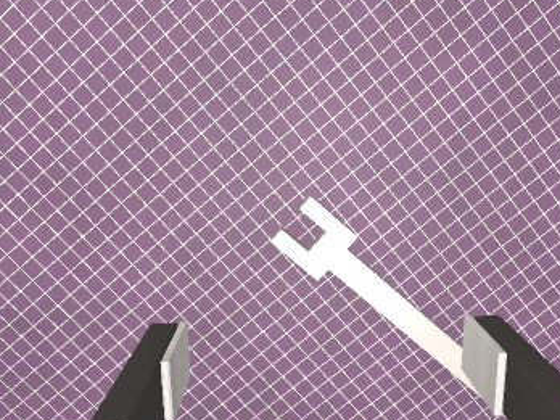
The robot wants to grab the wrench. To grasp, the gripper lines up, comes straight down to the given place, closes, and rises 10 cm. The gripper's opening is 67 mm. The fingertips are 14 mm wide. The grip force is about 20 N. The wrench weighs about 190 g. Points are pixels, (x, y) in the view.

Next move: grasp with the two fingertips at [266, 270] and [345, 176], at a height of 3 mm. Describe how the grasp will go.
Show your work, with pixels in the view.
Way in: clear.
The fingers overlap it by 6 mm from their tips.
Width at the pads: 31 mm
Once gripped, the pads press on it head-on.
Weight: about 190 g
Center of mass: [397, 308], 70 mm horizontally from the middle of where it's gripped
The pads can hold that.
Answer: It's held firmly, and lifts cleanly.
